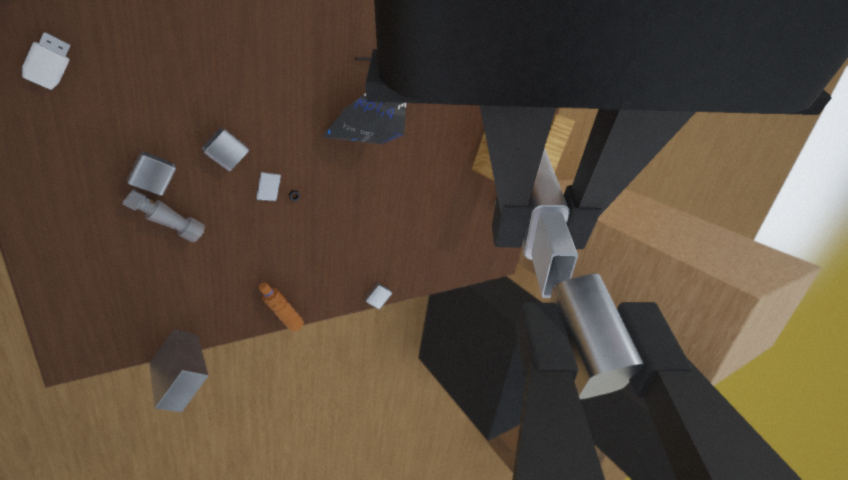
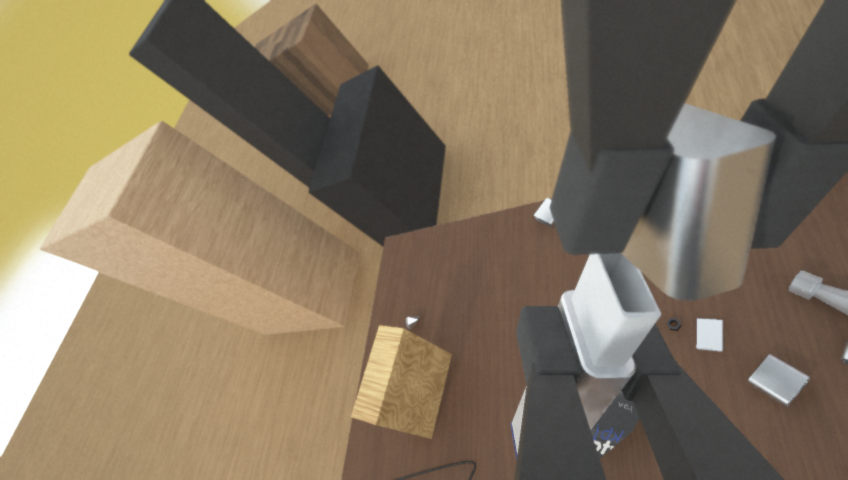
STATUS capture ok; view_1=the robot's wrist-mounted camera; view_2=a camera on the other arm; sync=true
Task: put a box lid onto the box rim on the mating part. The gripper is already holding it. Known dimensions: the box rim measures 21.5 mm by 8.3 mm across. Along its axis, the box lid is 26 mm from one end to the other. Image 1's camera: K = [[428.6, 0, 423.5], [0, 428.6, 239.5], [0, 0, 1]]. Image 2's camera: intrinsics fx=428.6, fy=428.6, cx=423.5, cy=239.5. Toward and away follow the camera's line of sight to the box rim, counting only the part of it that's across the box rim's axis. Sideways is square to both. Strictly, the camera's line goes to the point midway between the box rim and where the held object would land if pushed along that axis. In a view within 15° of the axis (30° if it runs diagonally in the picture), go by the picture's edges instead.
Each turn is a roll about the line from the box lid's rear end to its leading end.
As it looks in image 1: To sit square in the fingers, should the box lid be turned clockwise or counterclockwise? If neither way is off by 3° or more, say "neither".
Clockwise
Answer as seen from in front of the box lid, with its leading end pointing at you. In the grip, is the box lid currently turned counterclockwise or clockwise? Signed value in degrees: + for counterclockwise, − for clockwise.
-8
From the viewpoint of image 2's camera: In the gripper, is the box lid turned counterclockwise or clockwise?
Counterclockwise
